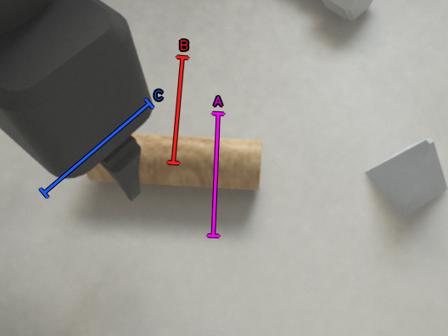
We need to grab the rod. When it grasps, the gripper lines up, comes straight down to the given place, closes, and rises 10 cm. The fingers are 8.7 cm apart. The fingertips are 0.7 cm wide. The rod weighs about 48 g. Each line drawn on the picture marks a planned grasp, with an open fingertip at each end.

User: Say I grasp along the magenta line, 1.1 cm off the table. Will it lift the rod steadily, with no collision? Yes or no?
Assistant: Yes
